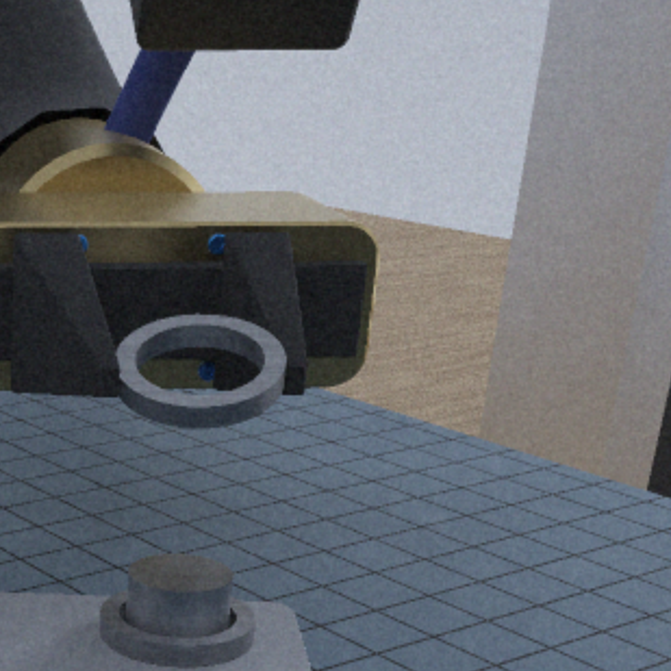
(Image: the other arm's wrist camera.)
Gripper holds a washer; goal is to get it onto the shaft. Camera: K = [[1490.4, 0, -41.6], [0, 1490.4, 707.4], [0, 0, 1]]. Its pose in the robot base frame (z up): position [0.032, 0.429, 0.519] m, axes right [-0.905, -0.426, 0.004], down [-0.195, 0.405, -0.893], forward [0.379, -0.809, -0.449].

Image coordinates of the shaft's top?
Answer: [180, 572]
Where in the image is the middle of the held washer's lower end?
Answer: [198, 381]
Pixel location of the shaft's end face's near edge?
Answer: [179, 591]
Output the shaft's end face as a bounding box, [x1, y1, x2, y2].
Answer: [129, 553, 233, 591]
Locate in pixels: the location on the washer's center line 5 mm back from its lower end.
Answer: [199, 360]
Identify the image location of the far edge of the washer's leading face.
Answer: [201, 336]
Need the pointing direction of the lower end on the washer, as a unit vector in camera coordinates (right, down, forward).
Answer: [0.08, 0.71, 0.71]
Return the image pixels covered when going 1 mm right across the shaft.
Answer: 4.6
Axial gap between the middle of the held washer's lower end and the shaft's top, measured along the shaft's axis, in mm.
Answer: 44 mm
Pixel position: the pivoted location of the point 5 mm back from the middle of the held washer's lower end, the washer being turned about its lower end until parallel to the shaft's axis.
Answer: [200, 357]
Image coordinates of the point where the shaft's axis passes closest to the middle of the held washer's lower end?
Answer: [195, 376]
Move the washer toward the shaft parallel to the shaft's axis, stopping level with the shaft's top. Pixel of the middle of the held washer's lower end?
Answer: [183, 578]
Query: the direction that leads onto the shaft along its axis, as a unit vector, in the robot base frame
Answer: [0.00, 0.00, -1.00]
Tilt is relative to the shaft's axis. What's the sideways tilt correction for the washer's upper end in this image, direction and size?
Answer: Right, 2°
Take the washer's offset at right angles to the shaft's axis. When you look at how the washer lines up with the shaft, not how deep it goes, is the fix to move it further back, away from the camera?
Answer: Yes
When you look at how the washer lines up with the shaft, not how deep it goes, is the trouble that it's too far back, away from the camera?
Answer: No
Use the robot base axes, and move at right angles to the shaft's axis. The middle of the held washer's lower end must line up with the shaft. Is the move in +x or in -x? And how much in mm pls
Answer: +x, 2 mm
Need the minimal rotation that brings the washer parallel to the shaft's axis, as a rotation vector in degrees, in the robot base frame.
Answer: [19, 4, 0]
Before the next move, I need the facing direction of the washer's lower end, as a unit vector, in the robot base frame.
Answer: [0.06, -0.32, -0.95]
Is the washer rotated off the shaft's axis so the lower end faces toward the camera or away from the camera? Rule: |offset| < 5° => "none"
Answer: Away
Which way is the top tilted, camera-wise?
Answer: Toward the camera.
